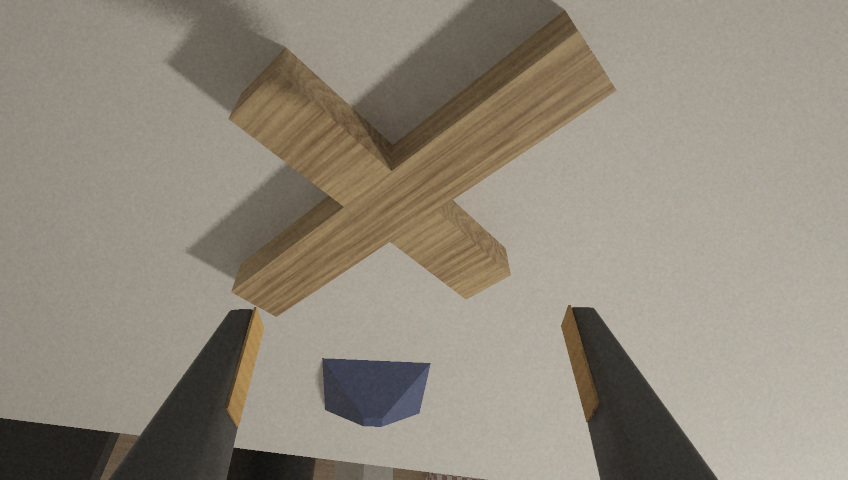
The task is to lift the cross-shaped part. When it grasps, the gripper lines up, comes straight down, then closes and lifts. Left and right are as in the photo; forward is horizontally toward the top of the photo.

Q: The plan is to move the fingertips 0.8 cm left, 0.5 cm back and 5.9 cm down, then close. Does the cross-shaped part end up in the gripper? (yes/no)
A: yes

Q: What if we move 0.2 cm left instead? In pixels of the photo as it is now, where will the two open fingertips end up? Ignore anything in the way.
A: (252, 317) and (556, 315)

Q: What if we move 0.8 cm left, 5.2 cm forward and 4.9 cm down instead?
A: (225, 40) and (532, 42)

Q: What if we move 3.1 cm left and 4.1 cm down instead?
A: (191, 214) and (440, 213)

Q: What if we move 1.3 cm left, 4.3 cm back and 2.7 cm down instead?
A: (267, 331) and (487, 329)
